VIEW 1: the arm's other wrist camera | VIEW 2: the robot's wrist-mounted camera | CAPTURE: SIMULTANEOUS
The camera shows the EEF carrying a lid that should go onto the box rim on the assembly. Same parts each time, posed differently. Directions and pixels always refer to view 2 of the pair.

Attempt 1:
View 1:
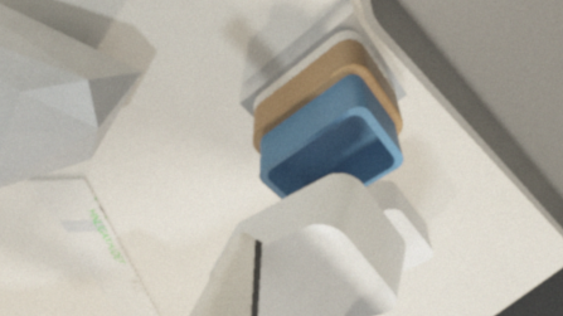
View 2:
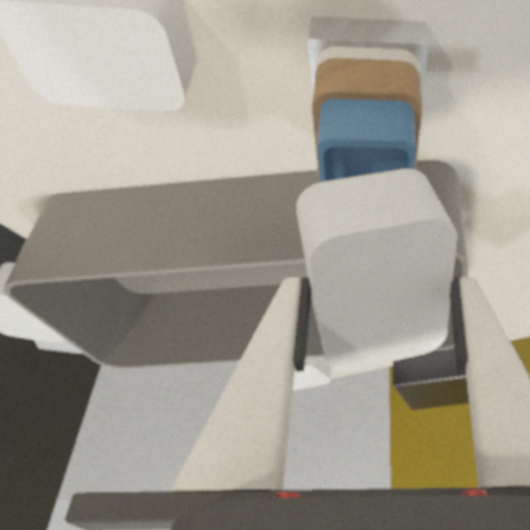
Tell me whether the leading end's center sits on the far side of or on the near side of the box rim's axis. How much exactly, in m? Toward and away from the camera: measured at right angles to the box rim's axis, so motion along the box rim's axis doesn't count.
near side, 0.008 m
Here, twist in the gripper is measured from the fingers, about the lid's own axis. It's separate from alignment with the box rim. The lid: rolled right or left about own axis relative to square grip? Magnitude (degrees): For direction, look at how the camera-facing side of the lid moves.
left, 1°
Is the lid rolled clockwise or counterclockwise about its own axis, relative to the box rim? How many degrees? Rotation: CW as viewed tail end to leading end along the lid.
counterclockwise, 2°
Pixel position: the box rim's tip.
(366, 194)

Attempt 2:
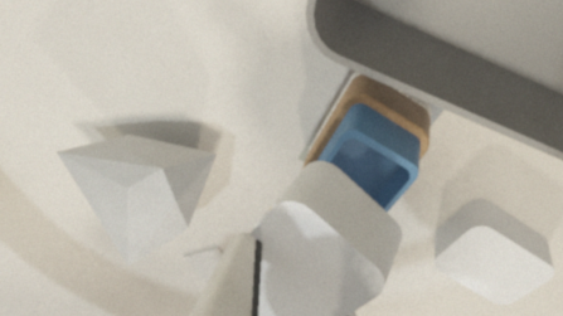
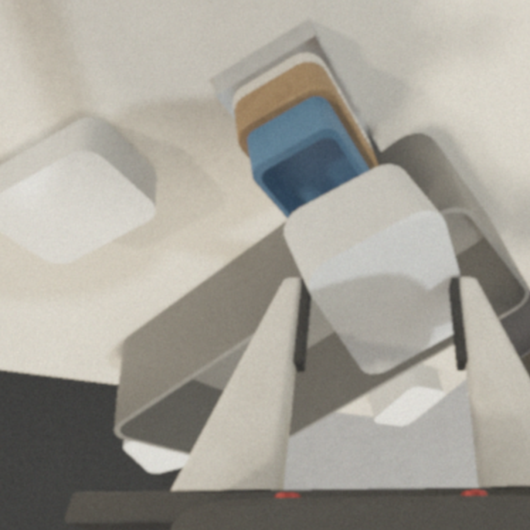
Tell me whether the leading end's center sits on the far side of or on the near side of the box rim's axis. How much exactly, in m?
near side, 0.002 m
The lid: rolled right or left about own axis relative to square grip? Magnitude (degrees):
left, 18°
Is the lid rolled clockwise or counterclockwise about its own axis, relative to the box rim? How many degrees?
clockwise, 8°
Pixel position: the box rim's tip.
(325, 197)
